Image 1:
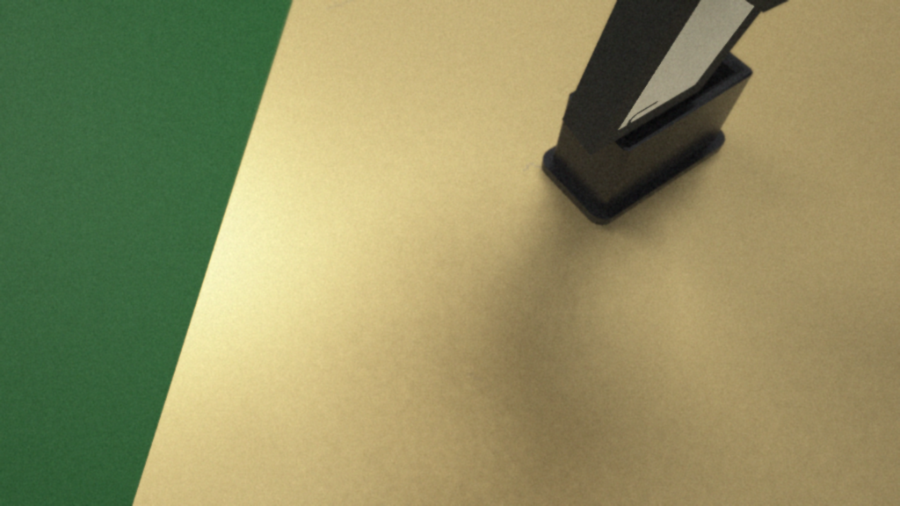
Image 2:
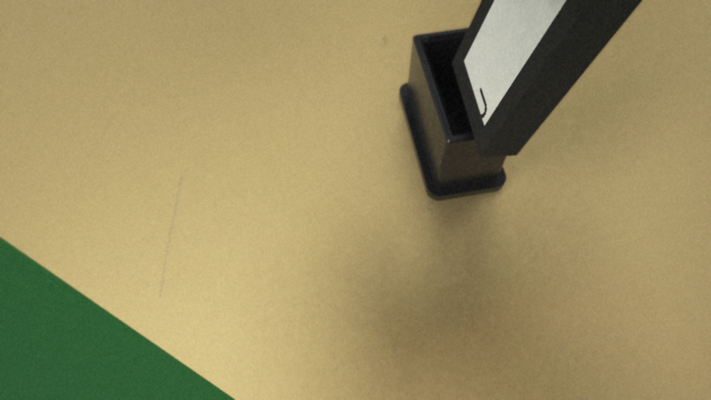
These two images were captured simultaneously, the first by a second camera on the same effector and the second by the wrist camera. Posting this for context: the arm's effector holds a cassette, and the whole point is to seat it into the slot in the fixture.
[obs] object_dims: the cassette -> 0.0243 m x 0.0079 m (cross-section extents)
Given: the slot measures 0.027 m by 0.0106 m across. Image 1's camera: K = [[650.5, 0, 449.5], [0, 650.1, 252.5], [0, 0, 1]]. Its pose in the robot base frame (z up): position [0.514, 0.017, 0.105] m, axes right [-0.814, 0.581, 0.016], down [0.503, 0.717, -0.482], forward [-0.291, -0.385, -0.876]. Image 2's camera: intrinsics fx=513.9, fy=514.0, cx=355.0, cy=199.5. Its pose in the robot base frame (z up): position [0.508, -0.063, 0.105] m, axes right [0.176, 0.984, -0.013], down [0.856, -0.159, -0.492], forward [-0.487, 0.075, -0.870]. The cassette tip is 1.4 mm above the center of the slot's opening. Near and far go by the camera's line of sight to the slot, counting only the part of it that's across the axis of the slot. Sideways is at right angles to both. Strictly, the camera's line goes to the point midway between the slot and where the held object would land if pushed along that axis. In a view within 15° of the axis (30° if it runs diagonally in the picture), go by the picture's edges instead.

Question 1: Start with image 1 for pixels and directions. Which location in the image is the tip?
(631, 105)

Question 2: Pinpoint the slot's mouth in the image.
(663, 82)

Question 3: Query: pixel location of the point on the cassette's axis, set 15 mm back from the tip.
(665, 50)

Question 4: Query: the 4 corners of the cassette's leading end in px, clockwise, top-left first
(561, 119), (670, 57), (699, 90), (590, 156)

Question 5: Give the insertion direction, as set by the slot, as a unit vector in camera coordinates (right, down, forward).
[-0.02, 0.48, 0.88]

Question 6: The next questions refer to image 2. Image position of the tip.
(482, 107)

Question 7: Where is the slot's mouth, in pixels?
(462, 79)

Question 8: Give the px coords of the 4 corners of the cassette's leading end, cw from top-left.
(451, 63), (484, 63), (516, 155), (479, 157)

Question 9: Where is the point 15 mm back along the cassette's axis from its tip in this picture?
(513, 56)

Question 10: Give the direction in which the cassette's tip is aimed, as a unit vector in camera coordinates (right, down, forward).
[-0.17, 0.47, 0.87]

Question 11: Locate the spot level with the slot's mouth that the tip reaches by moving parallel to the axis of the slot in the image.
(481, 111)

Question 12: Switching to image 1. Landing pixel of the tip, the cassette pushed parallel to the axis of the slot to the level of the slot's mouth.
(629, 110)

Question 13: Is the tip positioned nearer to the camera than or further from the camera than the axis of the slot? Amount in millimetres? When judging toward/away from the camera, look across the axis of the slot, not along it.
8.8 mm nearer

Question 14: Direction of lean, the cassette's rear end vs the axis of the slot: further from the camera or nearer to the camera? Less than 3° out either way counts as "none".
nearer

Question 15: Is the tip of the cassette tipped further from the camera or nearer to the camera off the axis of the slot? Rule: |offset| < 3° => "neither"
further

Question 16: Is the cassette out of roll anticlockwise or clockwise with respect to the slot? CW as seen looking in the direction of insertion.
clockwise

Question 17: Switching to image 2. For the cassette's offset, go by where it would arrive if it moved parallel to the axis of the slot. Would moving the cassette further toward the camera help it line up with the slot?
No
